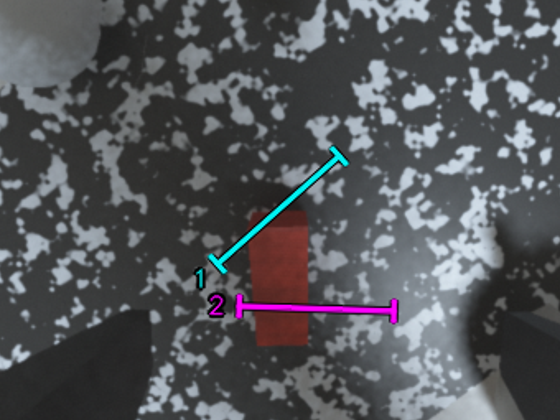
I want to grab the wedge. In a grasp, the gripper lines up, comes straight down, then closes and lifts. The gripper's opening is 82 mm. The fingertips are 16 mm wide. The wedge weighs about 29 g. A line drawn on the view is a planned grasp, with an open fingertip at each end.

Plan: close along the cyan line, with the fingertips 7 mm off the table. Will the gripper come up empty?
Yes
